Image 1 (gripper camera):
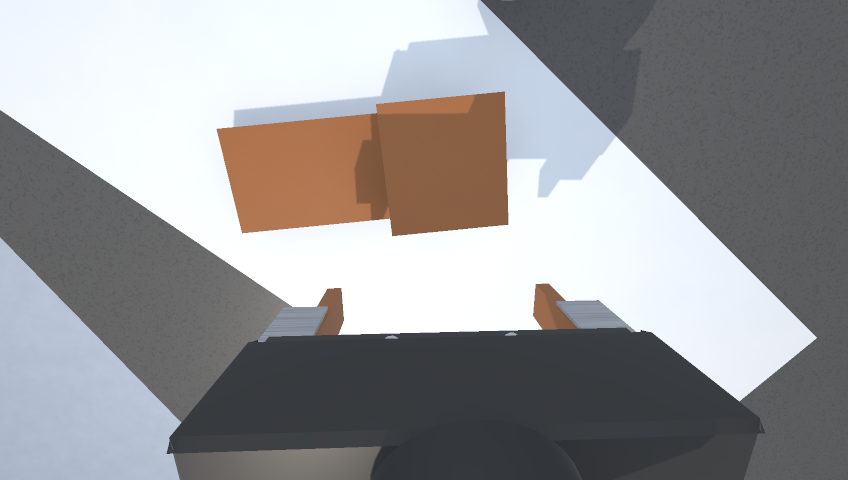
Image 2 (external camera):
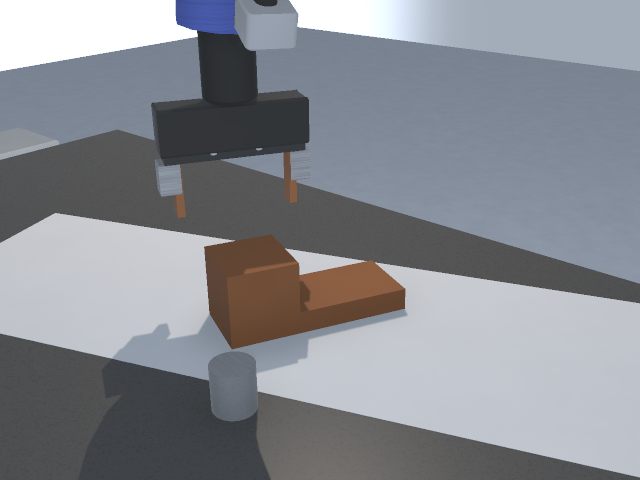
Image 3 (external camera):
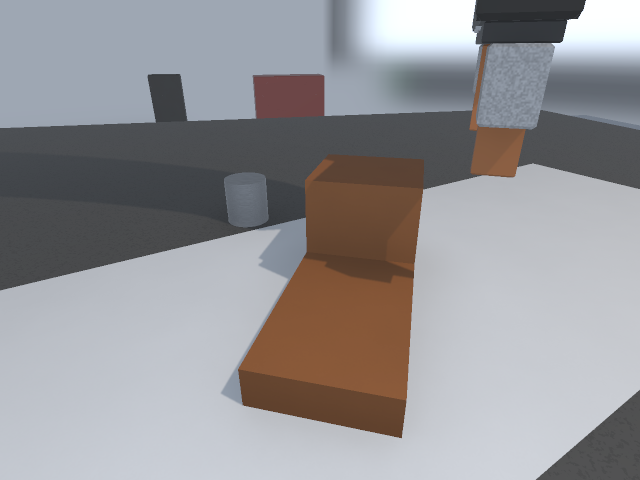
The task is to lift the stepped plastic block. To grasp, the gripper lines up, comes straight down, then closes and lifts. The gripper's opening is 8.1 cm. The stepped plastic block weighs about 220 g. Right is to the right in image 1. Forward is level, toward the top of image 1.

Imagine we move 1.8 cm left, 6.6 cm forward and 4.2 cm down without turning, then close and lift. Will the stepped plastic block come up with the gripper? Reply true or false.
false
